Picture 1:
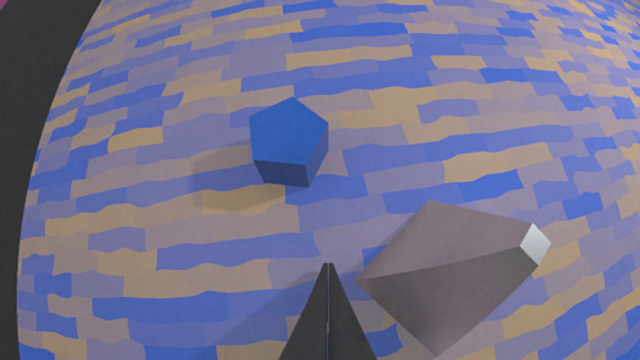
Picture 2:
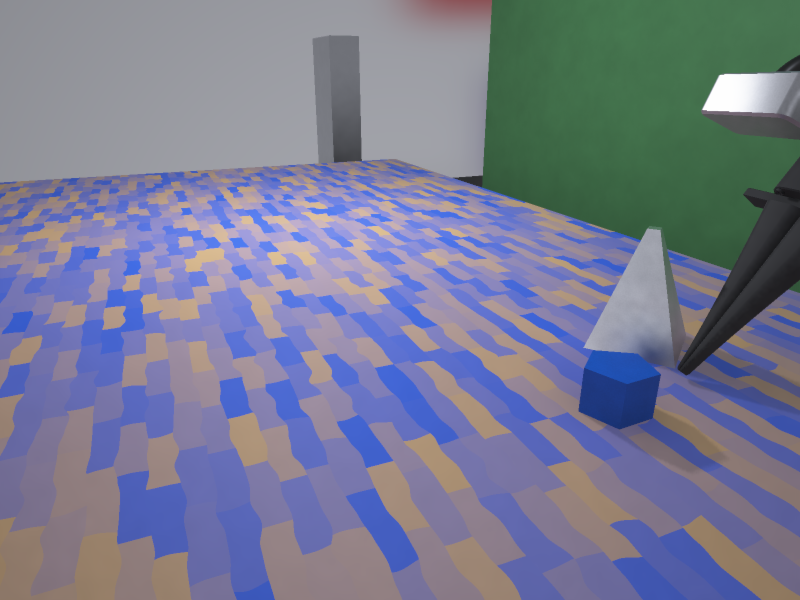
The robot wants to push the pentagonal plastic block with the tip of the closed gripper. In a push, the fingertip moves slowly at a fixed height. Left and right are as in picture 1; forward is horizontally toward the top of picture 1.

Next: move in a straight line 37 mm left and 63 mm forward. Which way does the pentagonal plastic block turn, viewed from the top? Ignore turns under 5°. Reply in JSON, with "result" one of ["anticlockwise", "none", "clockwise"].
{"result": "clockwise"}
